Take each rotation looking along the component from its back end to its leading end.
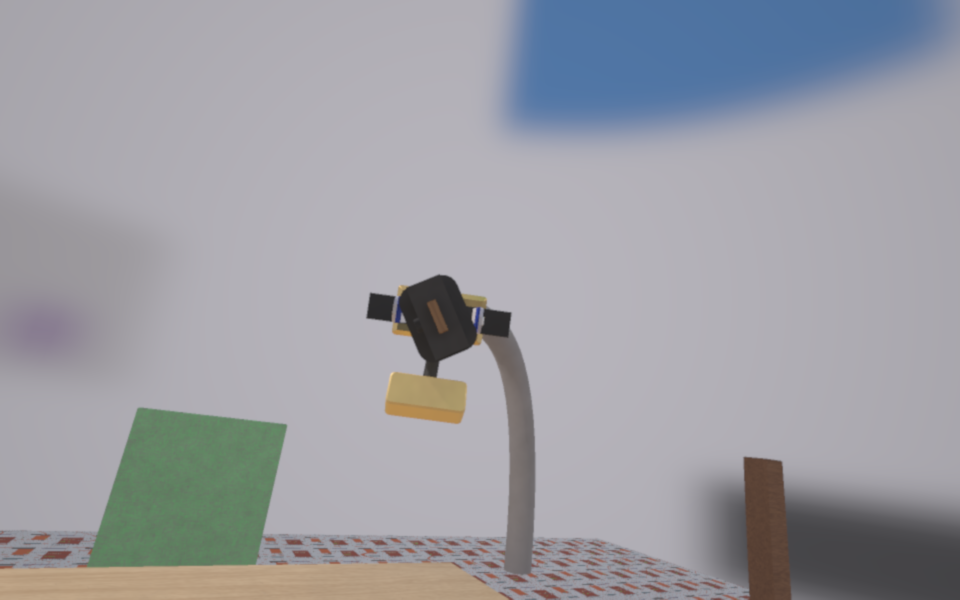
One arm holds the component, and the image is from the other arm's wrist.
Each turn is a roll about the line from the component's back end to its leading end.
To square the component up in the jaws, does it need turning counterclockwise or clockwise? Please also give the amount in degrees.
30° counterclockwise
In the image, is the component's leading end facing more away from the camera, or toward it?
Toward
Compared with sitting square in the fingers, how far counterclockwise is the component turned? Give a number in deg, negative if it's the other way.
-30
